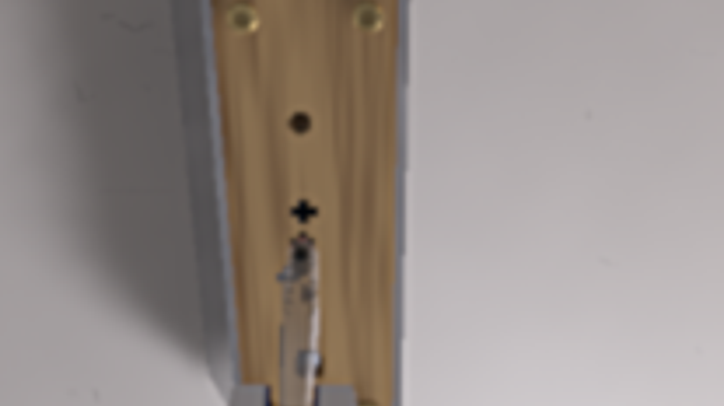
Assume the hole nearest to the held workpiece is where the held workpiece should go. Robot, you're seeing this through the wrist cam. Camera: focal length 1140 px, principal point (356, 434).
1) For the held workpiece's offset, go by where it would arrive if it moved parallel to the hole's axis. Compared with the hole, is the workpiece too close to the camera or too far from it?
Too far
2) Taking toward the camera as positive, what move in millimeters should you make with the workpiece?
2.7 mm
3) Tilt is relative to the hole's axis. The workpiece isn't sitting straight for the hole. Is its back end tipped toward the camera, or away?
Away
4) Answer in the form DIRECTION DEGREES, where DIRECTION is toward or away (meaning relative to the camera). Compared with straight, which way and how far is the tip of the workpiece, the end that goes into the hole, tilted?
toward 2
